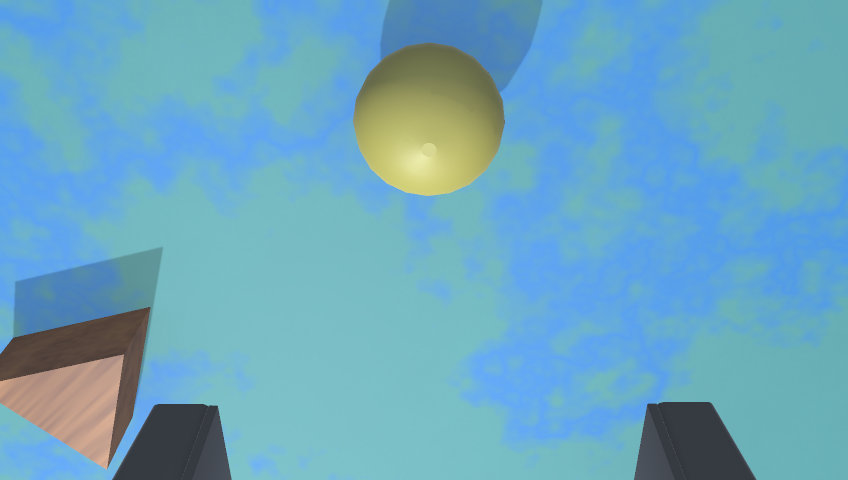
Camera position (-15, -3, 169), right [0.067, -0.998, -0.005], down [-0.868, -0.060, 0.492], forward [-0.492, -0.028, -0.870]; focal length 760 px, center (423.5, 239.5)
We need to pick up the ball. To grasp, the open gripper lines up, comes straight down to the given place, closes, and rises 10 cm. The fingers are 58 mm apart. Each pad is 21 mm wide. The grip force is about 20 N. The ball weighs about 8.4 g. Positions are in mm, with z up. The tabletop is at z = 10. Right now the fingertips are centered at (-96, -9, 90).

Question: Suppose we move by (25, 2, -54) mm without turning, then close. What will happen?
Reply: It slips out of the fingers as they lift.

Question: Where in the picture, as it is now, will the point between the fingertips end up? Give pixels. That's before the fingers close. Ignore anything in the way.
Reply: (430, 148)

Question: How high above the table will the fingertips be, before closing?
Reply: 26 mm
